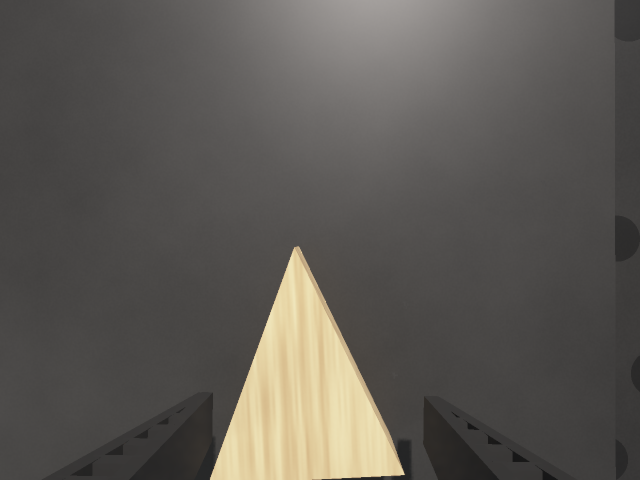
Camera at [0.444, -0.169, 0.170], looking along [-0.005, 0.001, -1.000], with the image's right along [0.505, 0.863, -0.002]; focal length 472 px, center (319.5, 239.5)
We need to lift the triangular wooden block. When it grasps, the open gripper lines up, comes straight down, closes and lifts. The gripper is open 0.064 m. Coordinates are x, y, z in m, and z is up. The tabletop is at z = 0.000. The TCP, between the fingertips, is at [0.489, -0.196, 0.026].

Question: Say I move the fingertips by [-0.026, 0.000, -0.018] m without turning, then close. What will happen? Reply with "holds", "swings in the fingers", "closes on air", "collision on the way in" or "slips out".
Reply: holds

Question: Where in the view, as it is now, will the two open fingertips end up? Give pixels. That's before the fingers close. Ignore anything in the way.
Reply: [184, 331] and [372, 334]
